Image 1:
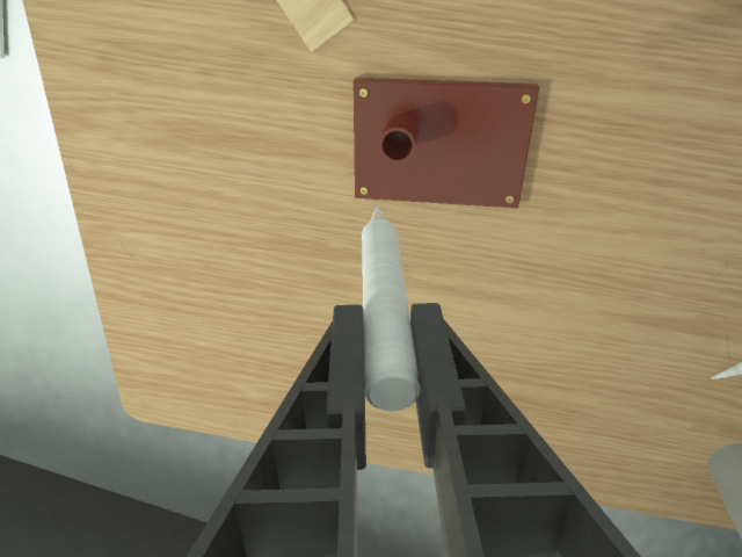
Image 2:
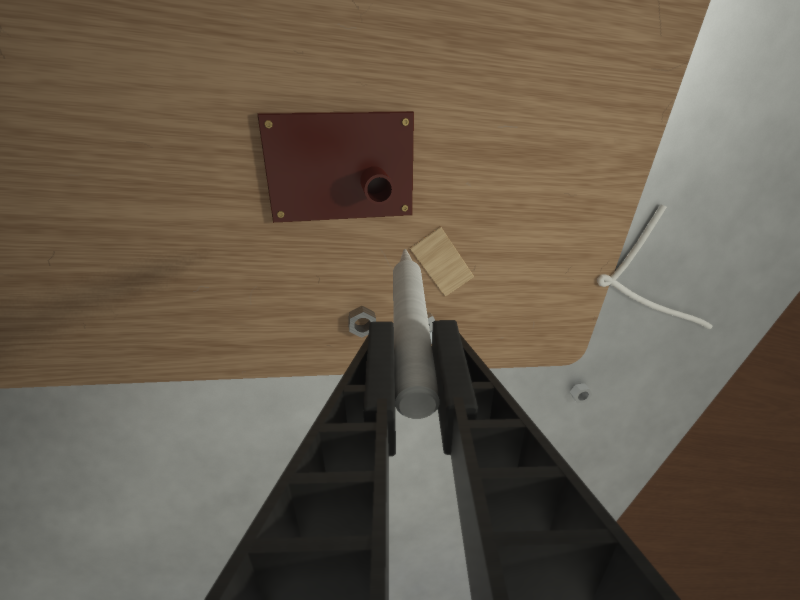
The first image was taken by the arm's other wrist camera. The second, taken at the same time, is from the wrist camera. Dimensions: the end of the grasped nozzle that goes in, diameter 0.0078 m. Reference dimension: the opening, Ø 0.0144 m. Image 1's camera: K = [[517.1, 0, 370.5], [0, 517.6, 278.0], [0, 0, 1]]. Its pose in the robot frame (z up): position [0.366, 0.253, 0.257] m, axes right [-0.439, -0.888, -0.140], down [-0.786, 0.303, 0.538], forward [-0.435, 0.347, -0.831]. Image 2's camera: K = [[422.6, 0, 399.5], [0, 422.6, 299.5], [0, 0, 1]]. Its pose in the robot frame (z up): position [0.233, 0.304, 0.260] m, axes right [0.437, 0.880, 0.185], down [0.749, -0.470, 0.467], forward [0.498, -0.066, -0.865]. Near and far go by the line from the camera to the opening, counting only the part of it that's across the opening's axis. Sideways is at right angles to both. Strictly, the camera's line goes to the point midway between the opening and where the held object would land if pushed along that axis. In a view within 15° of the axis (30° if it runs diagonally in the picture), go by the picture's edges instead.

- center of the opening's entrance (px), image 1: (397, 145)
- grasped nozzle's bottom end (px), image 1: (377, 208)
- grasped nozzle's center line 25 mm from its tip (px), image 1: (379, 241)
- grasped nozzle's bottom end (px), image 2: (405, 250)
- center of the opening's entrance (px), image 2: (379, 189)
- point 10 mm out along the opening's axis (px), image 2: (382, 194)
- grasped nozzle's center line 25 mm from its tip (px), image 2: (407, 278)
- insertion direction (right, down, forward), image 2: [-0.18, -0.47, 0.86]
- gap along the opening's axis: 82.2 mm
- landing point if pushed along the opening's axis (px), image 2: (377, 199)
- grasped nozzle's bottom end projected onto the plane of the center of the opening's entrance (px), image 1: (399, 134)

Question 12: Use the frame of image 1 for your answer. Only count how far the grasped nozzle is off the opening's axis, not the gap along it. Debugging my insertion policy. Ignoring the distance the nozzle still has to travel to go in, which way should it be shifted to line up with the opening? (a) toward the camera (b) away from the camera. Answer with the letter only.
b

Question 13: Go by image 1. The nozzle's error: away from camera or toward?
Toward the camera.

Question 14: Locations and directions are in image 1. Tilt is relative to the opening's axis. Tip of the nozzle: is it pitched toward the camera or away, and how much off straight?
Away, 5°

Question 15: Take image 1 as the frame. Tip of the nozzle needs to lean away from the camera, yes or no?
No

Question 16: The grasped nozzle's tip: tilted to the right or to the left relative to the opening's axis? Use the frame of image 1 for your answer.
left

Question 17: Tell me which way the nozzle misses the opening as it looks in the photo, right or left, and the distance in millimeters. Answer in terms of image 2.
Left, 3.7 millimeters

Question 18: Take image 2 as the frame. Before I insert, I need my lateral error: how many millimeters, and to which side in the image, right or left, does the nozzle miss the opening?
3.7 mm, left
